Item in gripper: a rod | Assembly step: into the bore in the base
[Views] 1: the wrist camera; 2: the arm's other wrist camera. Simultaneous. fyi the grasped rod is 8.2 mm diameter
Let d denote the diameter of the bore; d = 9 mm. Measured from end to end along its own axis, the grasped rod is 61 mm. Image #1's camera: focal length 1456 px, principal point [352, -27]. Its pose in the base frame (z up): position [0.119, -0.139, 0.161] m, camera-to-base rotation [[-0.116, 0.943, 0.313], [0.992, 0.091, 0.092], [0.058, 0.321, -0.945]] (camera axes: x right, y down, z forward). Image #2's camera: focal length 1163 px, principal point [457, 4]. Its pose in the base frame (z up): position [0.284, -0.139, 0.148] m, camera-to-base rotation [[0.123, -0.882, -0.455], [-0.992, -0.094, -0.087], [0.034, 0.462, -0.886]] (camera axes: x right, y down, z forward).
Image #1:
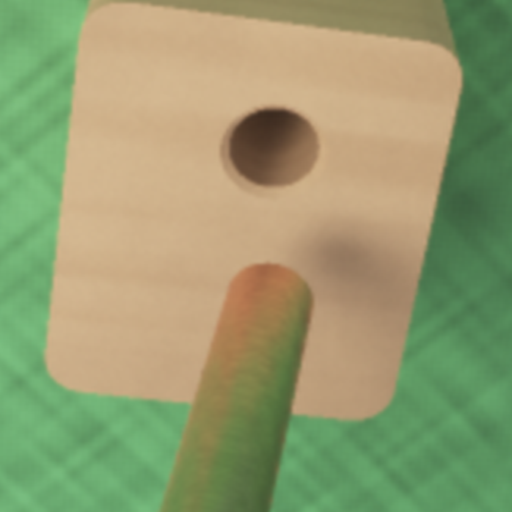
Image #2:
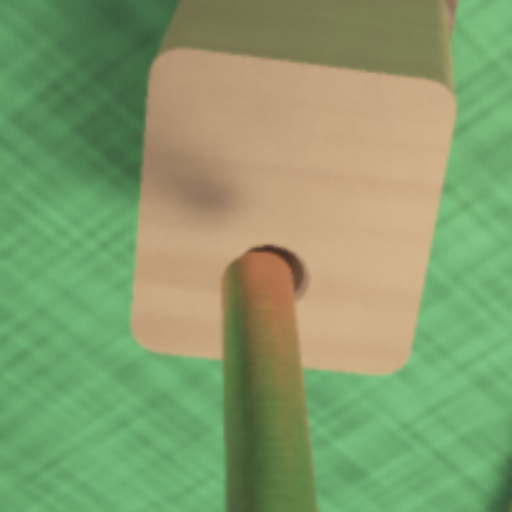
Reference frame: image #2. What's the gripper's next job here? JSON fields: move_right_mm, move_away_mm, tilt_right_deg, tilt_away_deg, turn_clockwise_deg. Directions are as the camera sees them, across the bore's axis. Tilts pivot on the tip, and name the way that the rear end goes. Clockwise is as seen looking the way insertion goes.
{"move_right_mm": 1.4, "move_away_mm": 8.5, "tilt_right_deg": -8, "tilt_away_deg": 2, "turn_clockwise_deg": 0}
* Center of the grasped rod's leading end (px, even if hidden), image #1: [271, 294]
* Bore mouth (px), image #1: [274, 152]
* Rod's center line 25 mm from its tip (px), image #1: [222, 485]
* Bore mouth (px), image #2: [268, 277]
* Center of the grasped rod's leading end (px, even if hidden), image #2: [256, 276]
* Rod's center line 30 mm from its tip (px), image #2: [268, 467]
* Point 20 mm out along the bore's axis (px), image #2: [249, 385]
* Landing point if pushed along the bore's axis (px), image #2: [266, 221]
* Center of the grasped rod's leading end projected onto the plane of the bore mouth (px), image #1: [272, 227]
